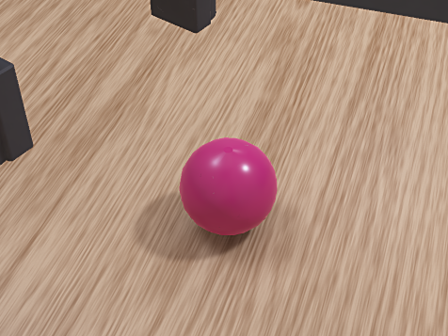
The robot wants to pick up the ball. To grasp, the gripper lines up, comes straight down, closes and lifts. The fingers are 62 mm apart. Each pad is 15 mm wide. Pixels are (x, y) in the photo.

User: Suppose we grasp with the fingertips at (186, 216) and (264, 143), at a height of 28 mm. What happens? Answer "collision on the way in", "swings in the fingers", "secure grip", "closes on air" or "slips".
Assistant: secure grip
